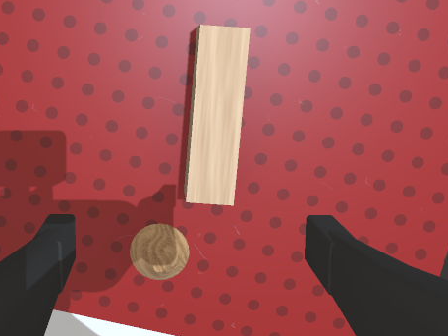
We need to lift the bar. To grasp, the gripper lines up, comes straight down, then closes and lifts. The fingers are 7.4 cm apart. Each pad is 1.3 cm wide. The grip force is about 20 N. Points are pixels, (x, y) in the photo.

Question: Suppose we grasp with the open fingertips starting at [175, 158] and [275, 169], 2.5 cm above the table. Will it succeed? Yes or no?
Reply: Yes
